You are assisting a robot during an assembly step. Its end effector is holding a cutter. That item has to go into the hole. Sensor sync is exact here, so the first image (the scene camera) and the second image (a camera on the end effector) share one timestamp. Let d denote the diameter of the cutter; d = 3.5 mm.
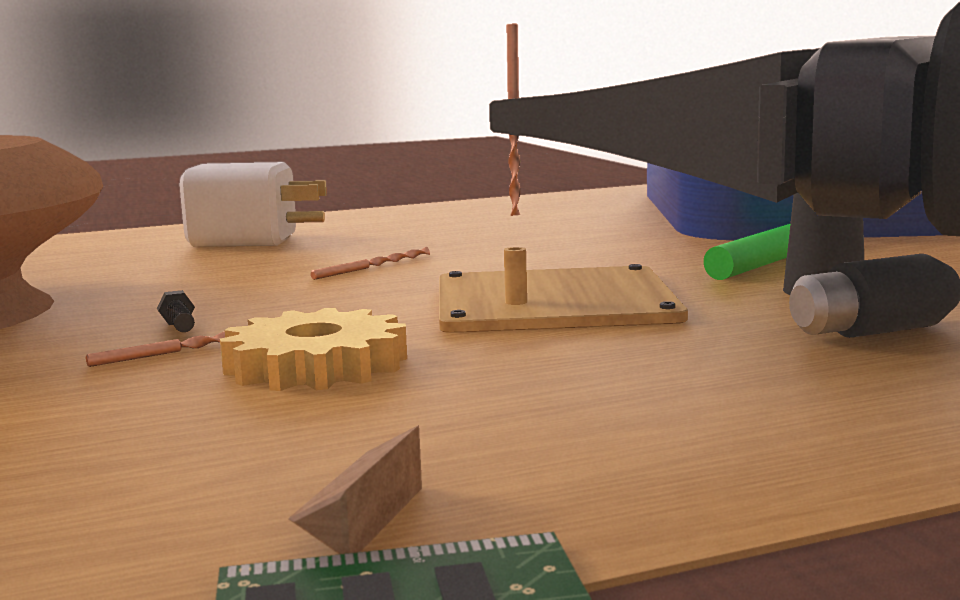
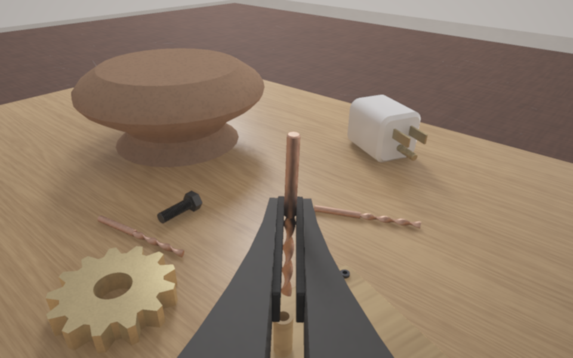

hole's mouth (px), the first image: (514, 248)
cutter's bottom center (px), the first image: (515, 215)
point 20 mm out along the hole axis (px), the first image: (513, 181)
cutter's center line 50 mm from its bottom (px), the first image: (512, 40)
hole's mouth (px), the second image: (283, 316)
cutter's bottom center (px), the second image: (286, 294)
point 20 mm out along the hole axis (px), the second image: (283, 270)
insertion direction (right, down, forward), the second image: [-0.01, 0.86, 0.50]
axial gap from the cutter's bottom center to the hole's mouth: 9.9 mm
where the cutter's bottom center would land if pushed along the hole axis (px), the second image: (285, 316)
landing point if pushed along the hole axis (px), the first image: (516, 248)
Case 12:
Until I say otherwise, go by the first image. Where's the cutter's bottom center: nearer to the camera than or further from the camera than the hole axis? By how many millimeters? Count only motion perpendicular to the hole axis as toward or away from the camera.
further, 0.8 mm
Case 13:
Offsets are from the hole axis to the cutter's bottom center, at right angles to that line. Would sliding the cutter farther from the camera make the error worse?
Yes
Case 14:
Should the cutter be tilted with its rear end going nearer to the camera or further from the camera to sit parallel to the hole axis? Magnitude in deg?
nearer, 1 degree
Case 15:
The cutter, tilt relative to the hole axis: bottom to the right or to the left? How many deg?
left, 1 degree
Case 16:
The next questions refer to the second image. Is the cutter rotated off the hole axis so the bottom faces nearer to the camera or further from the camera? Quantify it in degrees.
0 degrees
